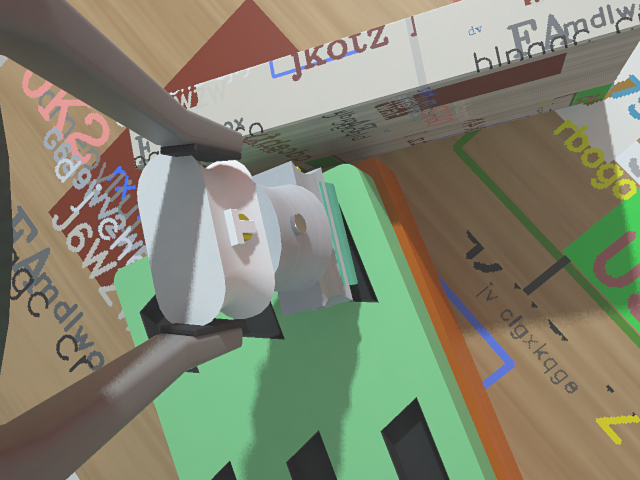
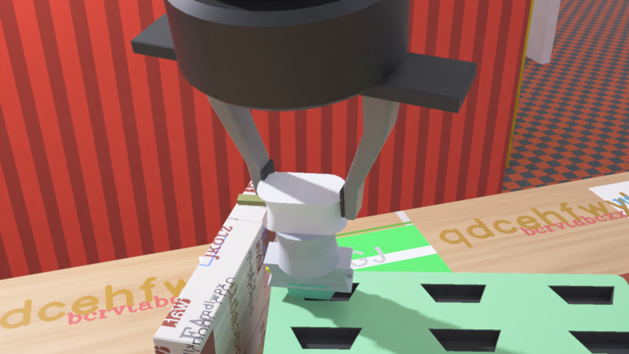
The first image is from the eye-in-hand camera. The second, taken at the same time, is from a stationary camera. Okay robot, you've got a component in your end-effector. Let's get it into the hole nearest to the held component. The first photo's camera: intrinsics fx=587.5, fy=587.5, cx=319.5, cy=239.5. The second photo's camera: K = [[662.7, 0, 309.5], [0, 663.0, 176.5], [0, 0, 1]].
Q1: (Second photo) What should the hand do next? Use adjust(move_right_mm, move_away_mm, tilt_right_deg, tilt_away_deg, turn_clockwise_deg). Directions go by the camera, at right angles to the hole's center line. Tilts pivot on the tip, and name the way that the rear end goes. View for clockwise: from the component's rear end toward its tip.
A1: adjust(7.1, -0.4, 3, 12, -8)
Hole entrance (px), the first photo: (337, 260)
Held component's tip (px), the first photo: (328, 239)
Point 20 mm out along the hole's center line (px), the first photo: (318, 261)
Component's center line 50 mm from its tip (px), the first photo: (225, 238)
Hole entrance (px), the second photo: (326, 291)
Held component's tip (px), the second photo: (311, 288)
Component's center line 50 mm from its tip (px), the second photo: (304, 213)
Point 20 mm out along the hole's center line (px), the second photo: (326, 257)
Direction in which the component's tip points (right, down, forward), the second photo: [0.07, 0.76, 0.65]
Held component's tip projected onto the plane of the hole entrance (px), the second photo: (311, 290)
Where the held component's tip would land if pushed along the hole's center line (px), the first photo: (330, 239)

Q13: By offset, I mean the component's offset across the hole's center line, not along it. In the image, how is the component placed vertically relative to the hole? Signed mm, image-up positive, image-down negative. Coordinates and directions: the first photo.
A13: +6.6 mm
